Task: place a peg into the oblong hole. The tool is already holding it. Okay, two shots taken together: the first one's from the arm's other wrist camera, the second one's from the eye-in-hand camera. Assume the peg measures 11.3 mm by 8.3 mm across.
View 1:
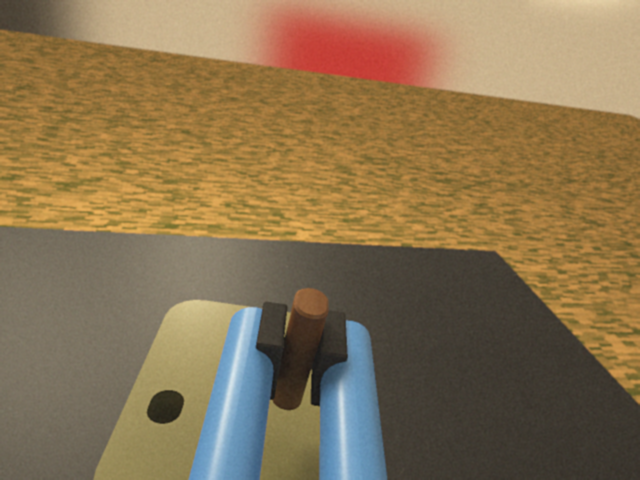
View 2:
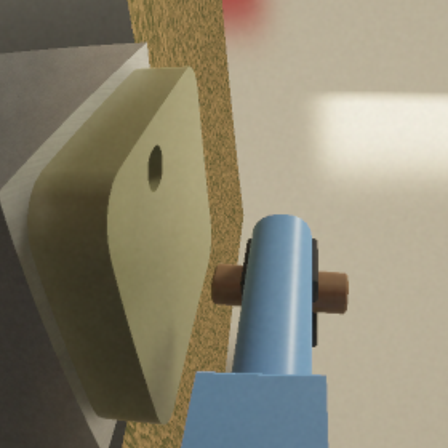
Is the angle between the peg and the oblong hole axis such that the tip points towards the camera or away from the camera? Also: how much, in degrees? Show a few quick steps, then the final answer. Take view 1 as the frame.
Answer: Tip at [286, 395]
30 mm back along its center line: [309, 310]
If it were straight, that would be at [303, 305]
The difference has a component of 3.6 px towards the camera
At about 2.53 px/mm, that's 3.6 / 2.53 = 1.4 mm
Its back end leans asin(1.4 / 30) = 3° that way, so its tip points away from the camera
Answer: away, 3 degrees

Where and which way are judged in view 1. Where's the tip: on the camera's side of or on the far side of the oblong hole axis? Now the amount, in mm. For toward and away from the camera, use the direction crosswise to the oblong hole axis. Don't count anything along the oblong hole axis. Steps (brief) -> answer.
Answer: View 1: tip at [286, 395], oblong hole at [165, 406]
View 2: tip at [214, 283], oblong hole at [155, 168]
Let g be the gap along the axis, d the offset away from view 1's camera, and s the offset to the right in view 1
s ≈ 32.1 mm
In view 1 it looks 1.1 mm out along the axis: 0.67 g + 0.73 d - 0.11 s = 1.1
In view 2 it looks 14.1 mm out along the axis: 0.96 g + 0.24 d + 0.15 s = 14.1
Solving: g = 10.5 mm, d = -3.3 mm
Answer: camera's side, 3.3 mm

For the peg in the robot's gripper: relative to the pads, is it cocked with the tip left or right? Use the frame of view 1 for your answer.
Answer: left

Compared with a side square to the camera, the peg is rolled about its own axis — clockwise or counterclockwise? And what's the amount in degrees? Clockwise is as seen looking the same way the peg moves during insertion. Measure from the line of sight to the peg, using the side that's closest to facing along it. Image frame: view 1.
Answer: counterclockwise, 8 degrees

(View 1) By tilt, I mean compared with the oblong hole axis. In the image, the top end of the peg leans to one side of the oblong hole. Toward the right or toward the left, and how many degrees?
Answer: Toward the right, 3°

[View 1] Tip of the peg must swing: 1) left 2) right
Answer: 2

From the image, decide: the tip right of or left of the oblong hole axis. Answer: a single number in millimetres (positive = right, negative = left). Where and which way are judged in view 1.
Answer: 32.1
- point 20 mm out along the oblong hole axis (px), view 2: [245, 168]
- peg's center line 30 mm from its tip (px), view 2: [335, 292]
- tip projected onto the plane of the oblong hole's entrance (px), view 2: [174, 282]
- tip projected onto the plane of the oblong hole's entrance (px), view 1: [281, 421]
